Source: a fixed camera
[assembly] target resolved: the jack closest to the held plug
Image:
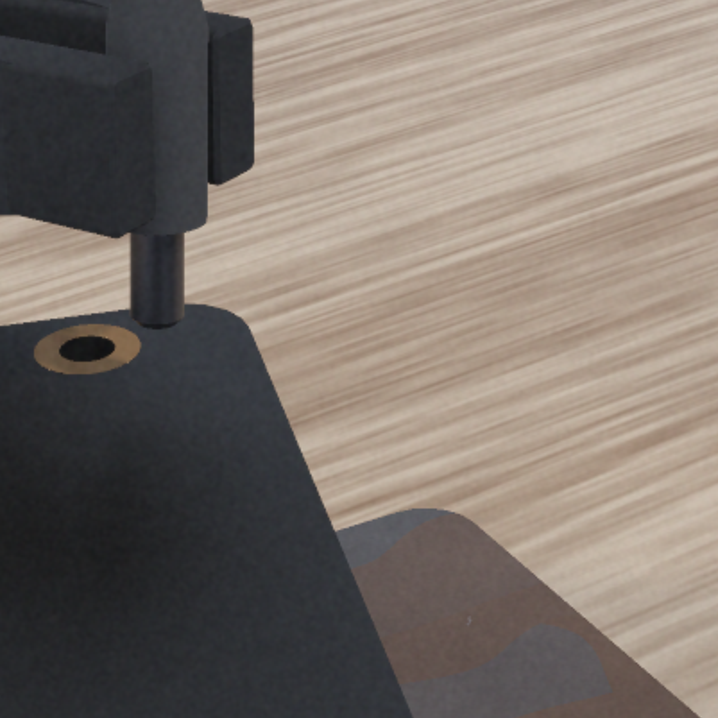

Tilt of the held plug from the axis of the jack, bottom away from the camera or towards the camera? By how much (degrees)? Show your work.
If it were straight, the held plug would be seen about 63° from end-on
It's seen about 70° from end-on
Its top leans 70 - 63 = 7° away from the camera, so its bottom points towards the camera
Answer: towards, 7 degrees
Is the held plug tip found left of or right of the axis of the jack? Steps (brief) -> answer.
Bottom at (157, 322), jack at (87, 349)
Gap along the axis ≈ 6.9 mm
Pushed straight in, it lands at (162, 382)
Its miss has a component of 71.6 px right
Scale that way ≈ 9.6 px/mm
Offset = 71.6 / 9.6 = 7.5 mm
Answer: right
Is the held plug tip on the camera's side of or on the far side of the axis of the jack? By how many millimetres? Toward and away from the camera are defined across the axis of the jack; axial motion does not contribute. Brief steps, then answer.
Bottom at (157, 322), jack at (87, 349)
Gap along the axis ≈ 6.9 mm
Pushed straight in, it lands at (162, 382)
Its miss has a component of 40.1 px towards the camera
Scale that way ≈ 4.47 px/mm
Offset = 40.1 / 4.47 = 9.0 mm
Answer: camera's side, 9.0 mm
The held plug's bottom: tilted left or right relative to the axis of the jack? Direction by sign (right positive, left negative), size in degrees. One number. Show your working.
Bottom at (157, 322)
30 mm back along its center line: (156, 34)
If it were straight, that would be at (134, 45)
The difference has a component of 23.2 px right
At about 10.33 px/mm, that's 23.2 / 10.33 = 2.2 mm
Its top leans asin(2.2 / 30) = 4° that way, so its bottom points left
Answer: -4
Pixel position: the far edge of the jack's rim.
(86, 336)
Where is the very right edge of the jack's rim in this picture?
(115, 346)
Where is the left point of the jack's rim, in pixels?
(59, 351)
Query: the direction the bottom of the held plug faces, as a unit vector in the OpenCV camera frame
[0.01, 0.95, 0.33]
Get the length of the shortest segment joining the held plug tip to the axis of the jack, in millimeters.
11.7 mm
